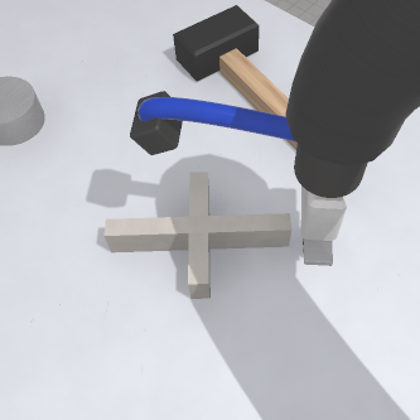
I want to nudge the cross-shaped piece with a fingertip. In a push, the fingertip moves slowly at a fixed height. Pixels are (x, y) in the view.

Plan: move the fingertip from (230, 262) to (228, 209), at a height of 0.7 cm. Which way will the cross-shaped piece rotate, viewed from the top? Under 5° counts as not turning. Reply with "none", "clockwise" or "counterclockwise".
counterclockwise
